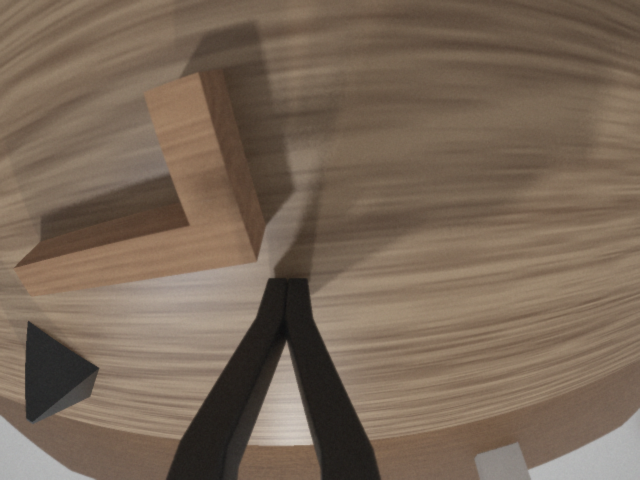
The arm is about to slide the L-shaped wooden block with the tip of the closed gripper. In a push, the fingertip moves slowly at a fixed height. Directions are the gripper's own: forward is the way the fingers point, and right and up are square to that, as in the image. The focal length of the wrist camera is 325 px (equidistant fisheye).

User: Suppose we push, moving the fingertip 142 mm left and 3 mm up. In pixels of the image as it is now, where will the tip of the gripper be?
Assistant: (27, 276)

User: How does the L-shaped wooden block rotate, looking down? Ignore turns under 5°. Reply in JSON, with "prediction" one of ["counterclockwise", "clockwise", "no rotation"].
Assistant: {"prediction": "no rotation"}

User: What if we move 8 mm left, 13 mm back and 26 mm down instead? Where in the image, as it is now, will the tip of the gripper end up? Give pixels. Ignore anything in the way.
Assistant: (271, 360)

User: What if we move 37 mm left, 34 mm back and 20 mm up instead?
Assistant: (155, 314)
